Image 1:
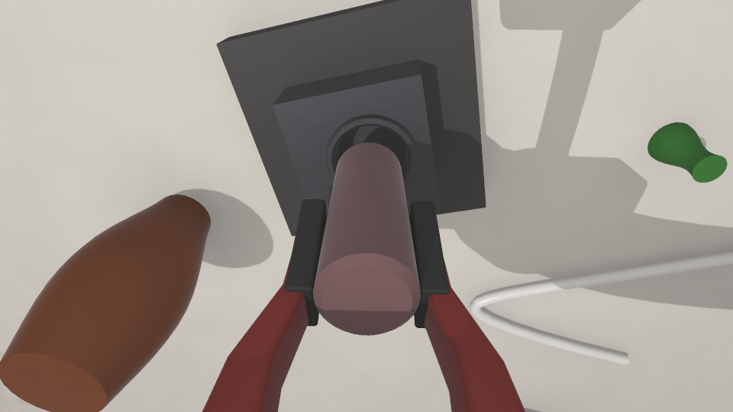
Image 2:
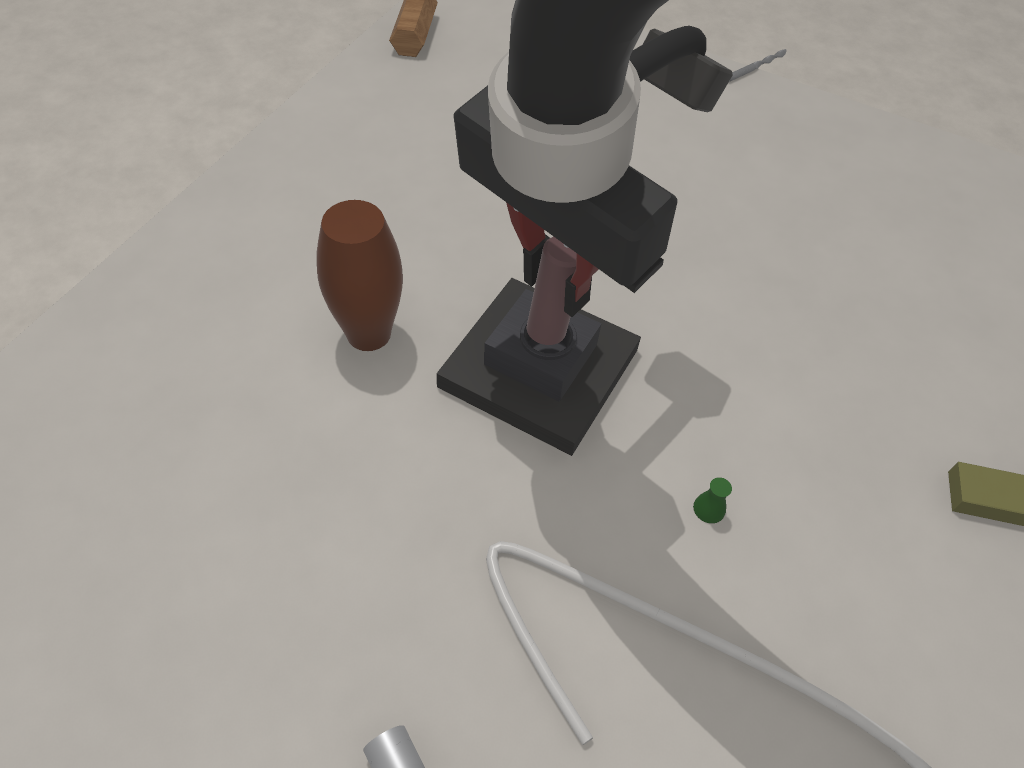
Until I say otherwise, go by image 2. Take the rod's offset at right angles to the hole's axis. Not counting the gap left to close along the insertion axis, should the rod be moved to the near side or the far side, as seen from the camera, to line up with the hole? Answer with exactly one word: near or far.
far

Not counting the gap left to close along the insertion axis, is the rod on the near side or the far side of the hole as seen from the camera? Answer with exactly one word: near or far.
near

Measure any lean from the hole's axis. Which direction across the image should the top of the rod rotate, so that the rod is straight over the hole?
Left

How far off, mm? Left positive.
1.8 mm

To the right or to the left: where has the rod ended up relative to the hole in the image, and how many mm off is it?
To the left, 1.8 mm
